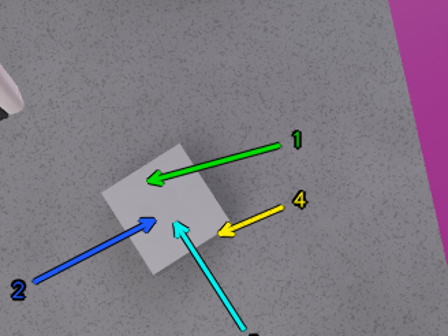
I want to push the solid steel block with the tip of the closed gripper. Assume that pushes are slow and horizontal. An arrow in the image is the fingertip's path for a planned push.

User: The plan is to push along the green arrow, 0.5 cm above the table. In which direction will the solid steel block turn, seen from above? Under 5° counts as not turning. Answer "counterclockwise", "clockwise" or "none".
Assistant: counterclockwise
